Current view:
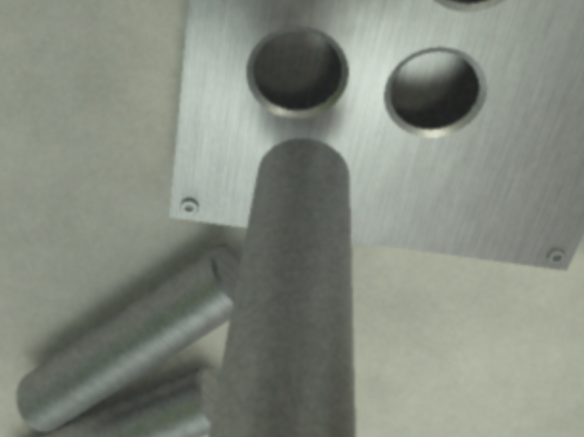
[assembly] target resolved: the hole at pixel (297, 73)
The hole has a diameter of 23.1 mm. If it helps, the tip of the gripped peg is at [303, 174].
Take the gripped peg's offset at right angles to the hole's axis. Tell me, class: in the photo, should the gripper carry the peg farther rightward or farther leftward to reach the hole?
It should carry it farther leftward.
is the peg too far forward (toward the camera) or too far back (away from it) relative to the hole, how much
too far back, 19 mm
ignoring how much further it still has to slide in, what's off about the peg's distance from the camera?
it's too far
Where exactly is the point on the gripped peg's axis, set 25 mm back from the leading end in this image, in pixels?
[298, 240]
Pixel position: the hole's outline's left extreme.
[252, 74]
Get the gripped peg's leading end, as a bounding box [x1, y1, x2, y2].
[263, 139, 344, 207]
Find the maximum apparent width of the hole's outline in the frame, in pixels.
90
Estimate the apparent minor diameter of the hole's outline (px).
80
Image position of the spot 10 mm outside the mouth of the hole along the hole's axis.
[297, 92]
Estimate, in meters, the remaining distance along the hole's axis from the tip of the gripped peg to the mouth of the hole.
0.018 m
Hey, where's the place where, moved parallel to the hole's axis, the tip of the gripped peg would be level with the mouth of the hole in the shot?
[303, 136]
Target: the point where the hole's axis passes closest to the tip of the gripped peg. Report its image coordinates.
[297, 107]
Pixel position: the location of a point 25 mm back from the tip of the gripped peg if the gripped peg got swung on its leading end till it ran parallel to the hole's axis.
[304, 241]
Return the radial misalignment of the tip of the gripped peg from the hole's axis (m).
0.019
